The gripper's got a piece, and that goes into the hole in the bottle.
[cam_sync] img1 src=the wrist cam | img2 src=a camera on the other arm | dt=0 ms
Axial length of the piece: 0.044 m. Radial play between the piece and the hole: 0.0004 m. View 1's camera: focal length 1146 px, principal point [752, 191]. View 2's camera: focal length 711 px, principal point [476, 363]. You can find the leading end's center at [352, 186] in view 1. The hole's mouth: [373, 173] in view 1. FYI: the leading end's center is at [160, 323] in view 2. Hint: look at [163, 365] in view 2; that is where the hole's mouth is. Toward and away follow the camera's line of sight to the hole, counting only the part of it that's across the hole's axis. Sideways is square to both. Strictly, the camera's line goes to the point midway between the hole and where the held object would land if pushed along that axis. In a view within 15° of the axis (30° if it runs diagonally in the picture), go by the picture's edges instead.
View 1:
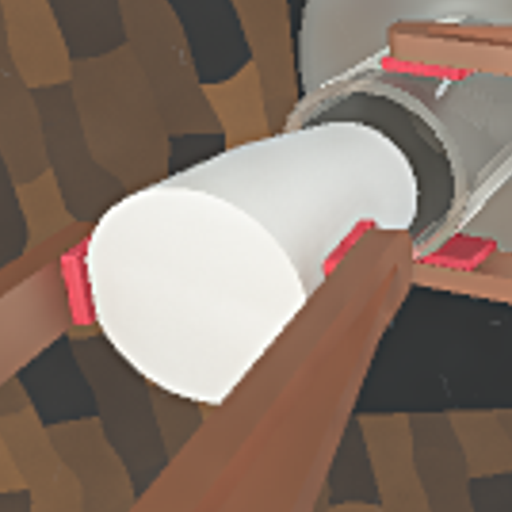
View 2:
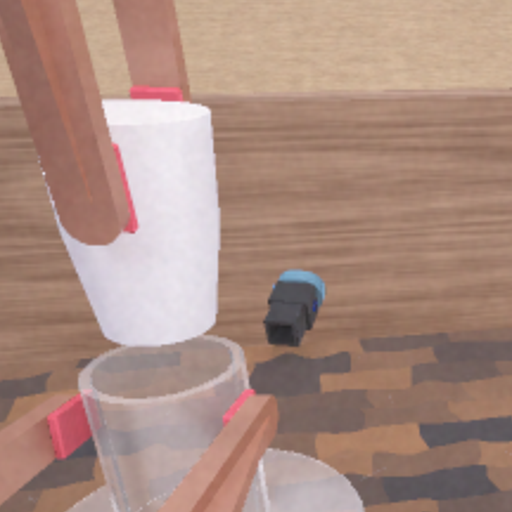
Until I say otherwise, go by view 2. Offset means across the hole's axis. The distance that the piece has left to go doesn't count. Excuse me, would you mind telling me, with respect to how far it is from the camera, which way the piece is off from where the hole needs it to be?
Too near the camera
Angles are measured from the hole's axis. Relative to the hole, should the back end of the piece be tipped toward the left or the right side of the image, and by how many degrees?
Toward the left side, 1.7 degrees
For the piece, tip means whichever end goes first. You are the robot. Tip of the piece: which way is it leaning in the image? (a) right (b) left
b
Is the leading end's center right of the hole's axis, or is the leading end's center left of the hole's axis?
right
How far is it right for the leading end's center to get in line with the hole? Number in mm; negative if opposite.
-1
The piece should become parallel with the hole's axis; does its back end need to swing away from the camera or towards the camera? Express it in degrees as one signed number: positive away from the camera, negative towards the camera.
1.8
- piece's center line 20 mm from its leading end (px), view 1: [291, 230]
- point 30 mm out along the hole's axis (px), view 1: [284, 244]
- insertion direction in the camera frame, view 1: [0.16, -0.38, 0.91]
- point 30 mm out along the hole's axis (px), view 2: [135, 239]
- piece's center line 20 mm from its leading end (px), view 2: [144, 235]
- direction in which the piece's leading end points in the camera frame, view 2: [-0.04, 0.89, 0.46]
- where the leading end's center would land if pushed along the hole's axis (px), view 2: [171, 370]
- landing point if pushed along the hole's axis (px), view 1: [384, 162]
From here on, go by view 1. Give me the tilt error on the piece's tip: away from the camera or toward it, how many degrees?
Away from the camera, 2.2°
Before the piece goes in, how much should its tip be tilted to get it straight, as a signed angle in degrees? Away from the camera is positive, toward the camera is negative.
-2.2°
